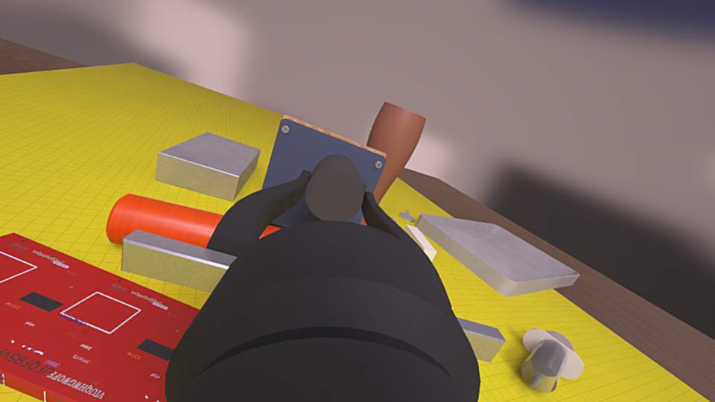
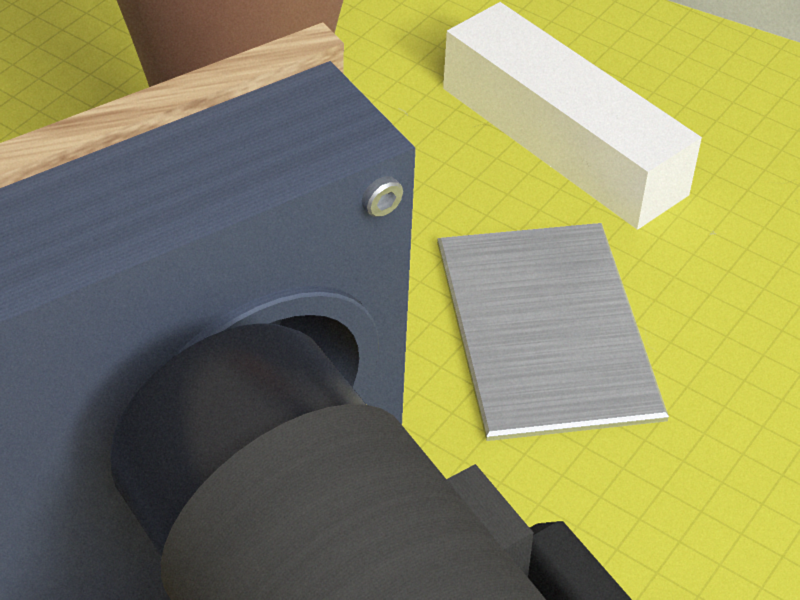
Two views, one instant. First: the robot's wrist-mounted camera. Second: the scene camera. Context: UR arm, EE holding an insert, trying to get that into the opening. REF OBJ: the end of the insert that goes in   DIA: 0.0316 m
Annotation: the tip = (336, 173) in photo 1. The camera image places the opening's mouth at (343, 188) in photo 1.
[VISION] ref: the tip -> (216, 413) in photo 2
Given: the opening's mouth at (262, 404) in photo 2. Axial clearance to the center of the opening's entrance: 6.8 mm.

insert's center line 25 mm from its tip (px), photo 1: (335, 181)
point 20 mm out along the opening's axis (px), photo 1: (343, 196)
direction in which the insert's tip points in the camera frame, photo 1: [-0.03, -0.37, 0.93]
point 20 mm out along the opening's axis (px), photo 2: (338, 503)
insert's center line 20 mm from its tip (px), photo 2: (295, 521)
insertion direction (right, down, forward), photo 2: [-0.55, -0.62, 0.56]
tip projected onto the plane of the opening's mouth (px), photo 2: (191, 379)
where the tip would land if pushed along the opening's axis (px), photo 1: (336, 171)
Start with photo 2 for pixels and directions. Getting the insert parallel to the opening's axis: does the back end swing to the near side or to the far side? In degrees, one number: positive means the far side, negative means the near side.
0
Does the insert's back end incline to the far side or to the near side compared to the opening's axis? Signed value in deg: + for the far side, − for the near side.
0
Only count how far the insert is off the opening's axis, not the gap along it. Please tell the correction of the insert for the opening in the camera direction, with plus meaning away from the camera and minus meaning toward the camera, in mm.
+14.7 mm
